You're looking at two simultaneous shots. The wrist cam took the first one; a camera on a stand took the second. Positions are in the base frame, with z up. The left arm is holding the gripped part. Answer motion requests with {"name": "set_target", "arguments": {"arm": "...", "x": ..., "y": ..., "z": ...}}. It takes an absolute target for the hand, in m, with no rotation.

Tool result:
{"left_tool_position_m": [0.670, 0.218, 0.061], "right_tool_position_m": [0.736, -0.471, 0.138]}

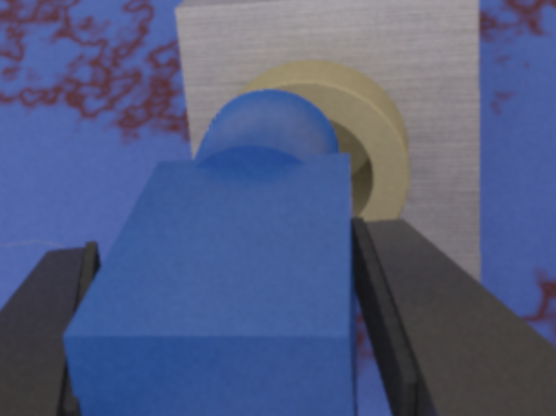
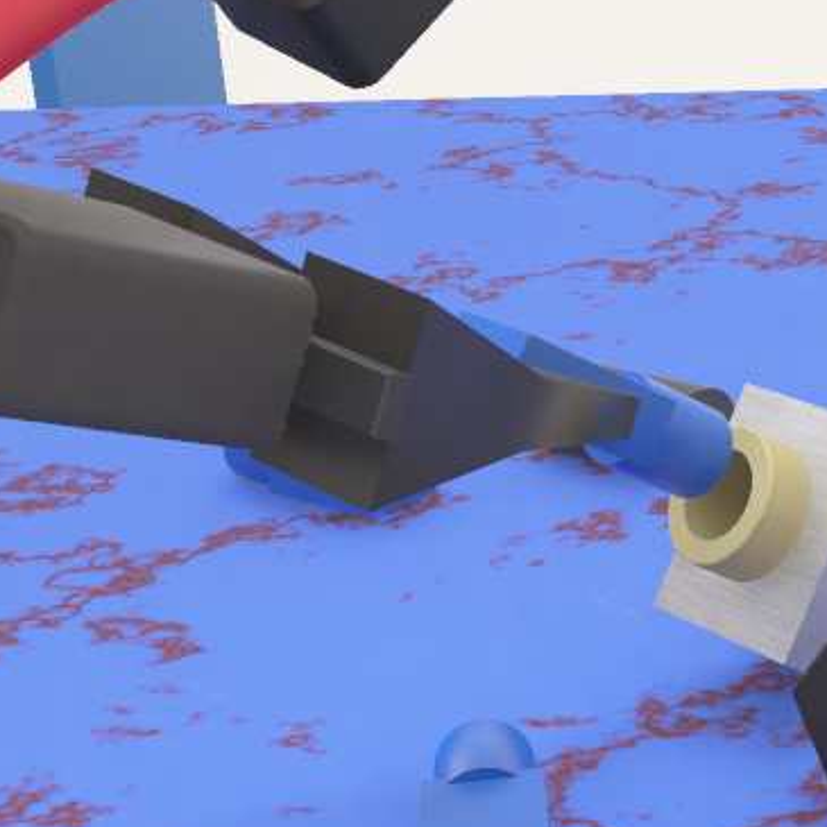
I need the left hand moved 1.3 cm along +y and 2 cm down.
{"name": "set_target", "arguments": {"arm": "left", "x": 0.670, "y": 0.231, "z": 0.041}}
